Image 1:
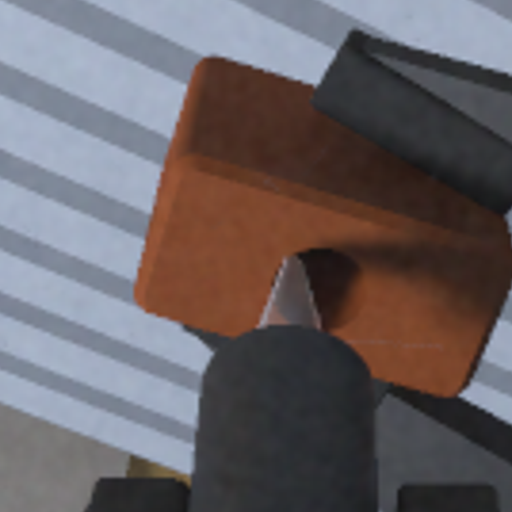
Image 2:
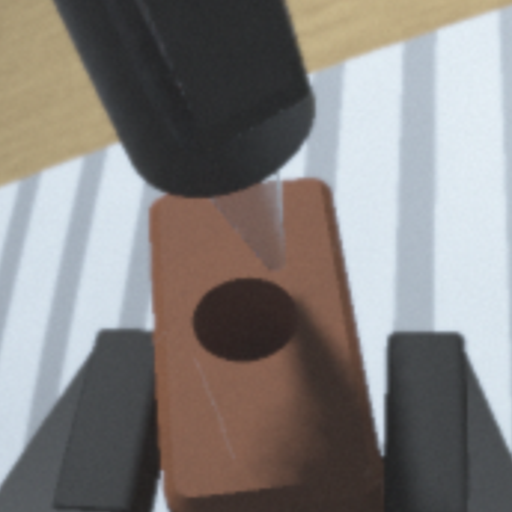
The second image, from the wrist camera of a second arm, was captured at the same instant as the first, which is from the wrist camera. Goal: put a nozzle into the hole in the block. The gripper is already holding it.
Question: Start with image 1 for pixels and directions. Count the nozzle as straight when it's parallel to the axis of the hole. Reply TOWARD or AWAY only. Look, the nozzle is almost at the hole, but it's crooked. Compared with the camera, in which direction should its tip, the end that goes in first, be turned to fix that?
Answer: AWAY
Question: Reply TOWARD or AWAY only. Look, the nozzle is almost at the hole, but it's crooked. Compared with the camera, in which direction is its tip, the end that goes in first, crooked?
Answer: TOWARD
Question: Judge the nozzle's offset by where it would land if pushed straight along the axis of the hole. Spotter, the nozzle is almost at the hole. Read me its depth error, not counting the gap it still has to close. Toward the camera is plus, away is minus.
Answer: +4.6 mm
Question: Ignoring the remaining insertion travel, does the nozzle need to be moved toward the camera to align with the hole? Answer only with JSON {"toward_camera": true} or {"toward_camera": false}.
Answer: {"toward_camera": false}
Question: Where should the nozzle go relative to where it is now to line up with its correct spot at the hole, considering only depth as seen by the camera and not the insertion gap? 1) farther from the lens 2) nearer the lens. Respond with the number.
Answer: 1
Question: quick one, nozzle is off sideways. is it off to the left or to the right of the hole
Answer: to the left
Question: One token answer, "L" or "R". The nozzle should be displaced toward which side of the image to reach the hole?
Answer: R
